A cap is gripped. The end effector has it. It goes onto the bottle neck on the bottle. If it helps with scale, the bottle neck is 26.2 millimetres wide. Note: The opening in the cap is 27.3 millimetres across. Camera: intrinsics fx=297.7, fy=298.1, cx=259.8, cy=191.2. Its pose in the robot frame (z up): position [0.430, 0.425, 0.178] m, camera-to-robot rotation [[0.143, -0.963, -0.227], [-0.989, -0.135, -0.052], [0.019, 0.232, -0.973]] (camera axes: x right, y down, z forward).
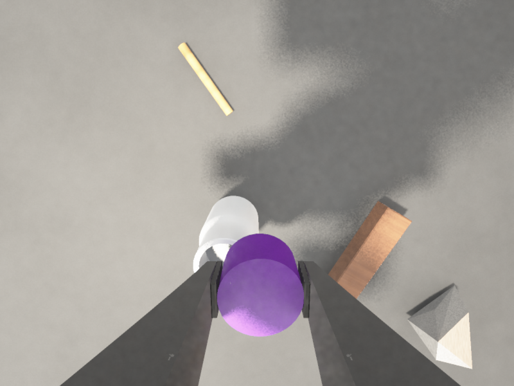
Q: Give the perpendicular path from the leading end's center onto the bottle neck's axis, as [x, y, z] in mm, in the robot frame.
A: [-2.3, 15.0, 0.0]
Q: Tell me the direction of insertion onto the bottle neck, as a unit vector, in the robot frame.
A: [0.00, 0.00, -1.00]
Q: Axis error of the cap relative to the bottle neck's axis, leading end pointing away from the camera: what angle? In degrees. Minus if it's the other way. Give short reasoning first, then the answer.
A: If it were straight, the cap would be seen about 28° from end-on
It's seen about 28° from end-on
Its rear end leans 28 - 28 = 0°
=> 0
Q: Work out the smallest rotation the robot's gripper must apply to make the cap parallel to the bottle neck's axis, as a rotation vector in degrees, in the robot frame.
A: [0, 0, 0]
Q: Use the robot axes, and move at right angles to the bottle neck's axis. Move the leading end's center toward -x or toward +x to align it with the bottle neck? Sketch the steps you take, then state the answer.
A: Move to the right ≈ -15.0 mm, along [0.05, -1.00, 0.00]
Move further from the camera ≈ 1.5 mm, along [-1.00, -0.05, 0.00]
x: -15.0 × 0.05 + 1.5 × -1.0 = -2.2 mm
=> -x
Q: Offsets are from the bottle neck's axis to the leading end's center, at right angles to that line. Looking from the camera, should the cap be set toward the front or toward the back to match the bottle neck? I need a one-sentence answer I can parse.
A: It should be set toward the back.
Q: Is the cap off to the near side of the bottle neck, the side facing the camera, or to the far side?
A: near
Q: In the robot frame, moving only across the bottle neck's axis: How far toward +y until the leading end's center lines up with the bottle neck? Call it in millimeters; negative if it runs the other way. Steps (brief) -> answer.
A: Move to the right ≈ -15.0 mm, along [0.05, -1.00, 0.00]
Move further from the camera ≈ 1.5 mm, along [-1.00, -0.05, 0.00]
y: -15.0 × -1.0 + 1.5 × -0.05 = 14.9 mm
=> 14.9
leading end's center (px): (259, 266)
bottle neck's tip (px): (224, 267)
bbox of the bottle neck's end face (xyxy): [194, 239, 253, 293]
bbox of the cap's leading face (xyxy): [223, 233, 295, 298]
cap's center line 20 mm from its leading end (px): (260, 293)
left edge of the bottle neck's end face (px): (194, 265)
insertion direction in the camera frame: [-0.02, -0.23, 0.97]
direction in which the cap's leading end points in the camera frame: [-0.02, -0.23, 0.97]
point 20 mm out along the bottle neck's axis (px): (218, 293)
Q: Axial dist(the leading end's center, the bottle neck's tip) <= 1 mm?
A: yes
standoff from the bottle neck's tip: 0.2 mm
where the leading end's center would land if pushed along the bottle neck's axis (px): (259, 266)
